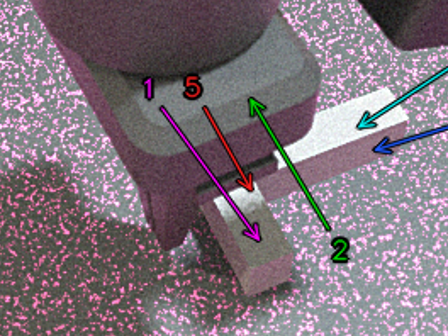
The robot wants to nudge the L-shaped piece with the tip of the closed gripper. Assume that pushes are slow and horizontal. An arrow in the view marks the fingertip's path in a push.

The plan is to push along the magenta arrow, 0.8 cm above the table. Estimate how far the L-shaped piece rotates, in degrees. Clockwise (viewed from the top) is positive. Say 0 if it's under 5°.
-44
